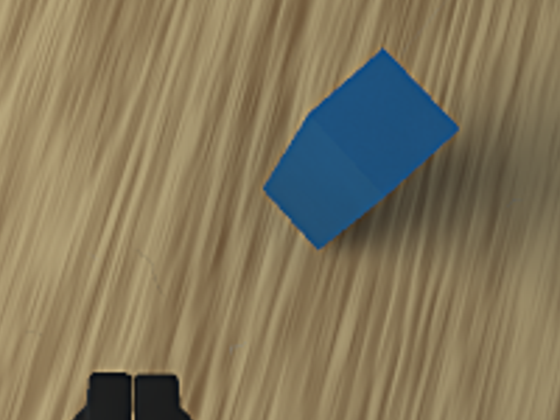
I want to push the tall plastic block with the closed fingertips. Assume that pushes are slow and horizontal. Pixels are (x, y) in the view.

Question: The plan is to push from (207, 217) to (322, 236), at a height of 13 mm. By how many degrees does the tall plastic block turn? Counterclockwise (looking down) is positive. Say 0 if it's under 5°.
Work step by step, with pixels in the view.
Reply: In the view, it goes mostly right.
The center of mass is at (346, 163). Projected to the push's height, it's at (324, 187).
The push's line passes below the center of mass.
Pushing right, below the center of mass, turns it counterclockwise.
Answer: 28
